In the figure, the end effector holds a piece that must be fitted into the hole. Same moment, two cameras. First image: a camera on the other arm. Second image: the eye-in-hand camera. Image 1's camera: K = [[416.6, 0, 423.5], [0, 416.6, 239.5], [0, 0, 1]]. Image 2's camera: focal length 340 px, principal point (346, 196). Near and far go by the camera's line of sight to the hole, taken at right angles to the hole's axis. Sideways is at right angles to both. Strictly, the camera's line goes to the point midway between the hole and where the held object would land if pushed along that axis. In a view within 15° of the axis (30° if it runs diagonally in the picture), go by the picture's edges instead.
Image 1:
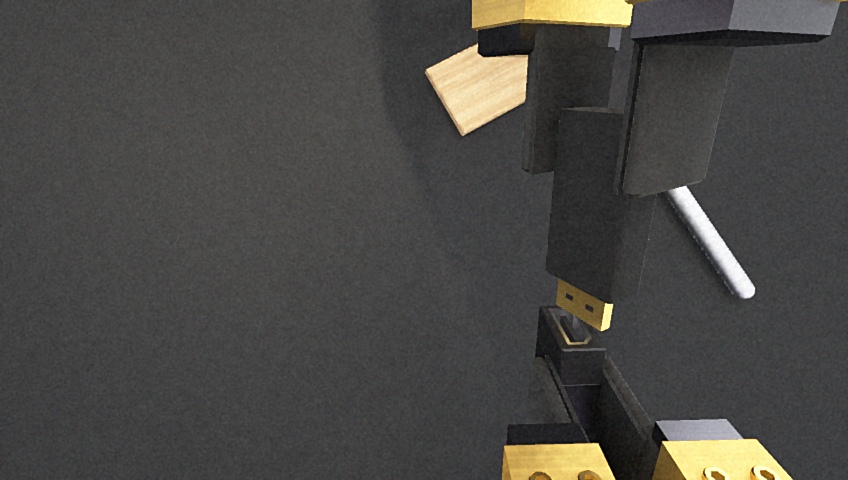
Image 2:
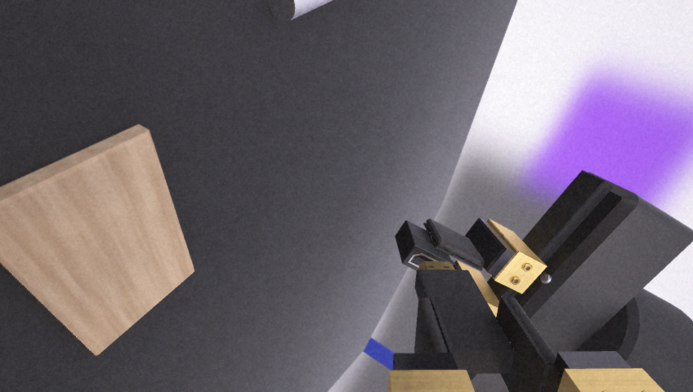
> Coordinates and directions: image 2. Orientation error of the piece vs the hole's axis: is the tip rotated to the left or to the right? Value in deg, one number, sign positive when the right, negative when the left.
0
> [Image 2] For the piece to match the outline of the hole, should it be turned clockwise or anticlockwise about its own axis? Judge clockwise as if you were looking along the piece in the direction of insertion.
Clockwise
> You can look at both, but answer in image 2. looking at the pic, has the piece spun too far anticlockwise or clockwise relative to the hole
anticlockwise
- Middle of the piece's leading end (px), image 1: (583, 315)
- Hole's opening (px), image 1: (570, 325)
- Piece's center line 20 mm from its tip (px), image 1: (594, 239)
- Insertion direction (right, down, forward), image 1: [0.02, 0.93, 0.37]
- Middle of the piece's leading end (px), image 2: (435, 265)
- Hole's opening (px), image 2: (428, 264)
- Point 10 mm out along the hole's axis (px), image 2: (433, 278)
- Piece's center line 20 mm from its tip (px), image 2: (449, 297)
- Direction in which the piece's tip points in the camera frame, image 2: [-0.01, -0.38, 0.93]
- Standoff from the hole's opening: 3.5 mm
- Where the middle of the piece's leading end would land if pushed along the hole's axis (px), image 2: (433, 261)
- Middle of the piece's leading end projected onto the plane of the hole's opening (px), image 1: (582, 327)
